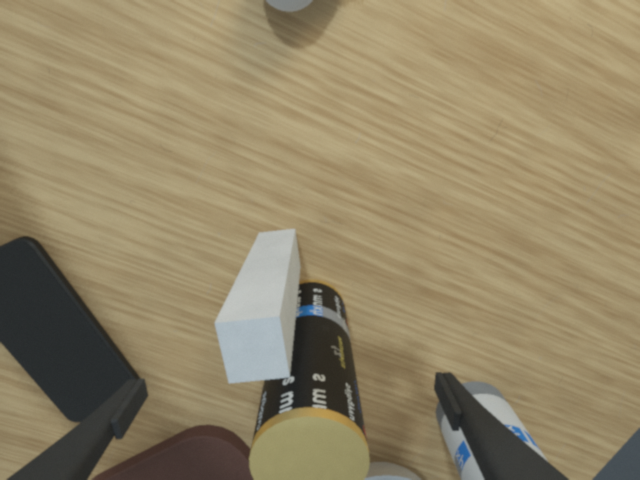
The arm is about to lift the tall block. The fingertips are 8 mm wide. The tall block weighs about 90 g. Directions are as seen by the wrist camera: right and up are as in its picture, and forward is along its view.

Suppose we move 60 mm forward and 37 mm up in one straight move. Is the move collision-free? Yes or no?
Yes

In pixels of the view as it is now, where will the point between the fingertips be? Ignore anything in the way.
[300, 266]

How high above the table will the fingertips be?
79 mm

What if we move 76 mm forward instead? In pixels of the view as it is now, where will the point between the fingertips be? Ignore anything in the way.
[302, 328]

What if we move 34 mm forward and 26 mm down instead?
[297, 410]

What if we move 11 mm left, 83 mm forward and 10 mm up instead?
[283, 308]
